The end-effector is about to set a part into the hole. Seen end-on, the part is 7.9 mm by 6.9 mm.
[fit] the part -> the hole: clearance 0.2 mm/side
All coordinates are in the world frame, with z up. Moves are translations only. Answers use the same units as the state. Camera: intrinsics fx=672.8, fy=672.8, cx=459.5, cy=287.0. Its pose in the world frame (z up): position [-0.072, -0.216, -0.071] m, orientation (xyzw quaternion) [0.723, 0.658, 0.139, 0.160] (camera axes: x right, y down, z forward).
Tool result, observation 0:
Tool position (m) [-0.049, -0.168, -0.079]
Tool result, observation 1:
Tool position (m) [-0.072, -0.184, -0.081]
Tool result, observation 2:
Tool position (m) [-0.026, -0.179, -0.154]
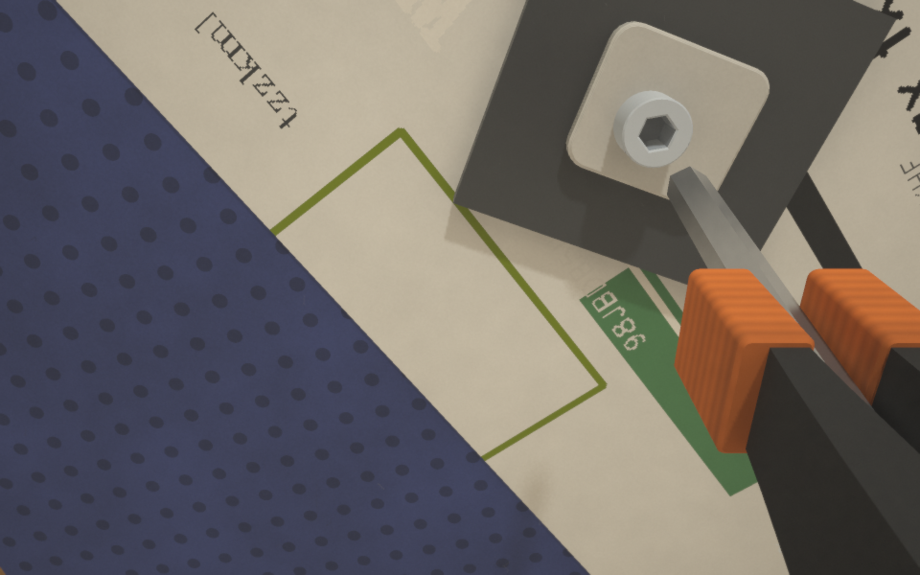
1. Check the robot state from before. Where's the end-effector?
[-0.026, -0.179, -0.154]
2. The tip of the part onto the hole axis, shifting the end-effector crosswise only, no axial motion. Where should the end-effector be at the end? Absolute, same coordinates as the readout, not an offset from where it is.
[-0.030, -0.177, -0.154]
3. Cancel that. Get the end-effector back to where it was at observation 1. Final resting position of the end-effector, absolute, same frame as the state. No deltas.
[-0.072, -0.184, -0.081]
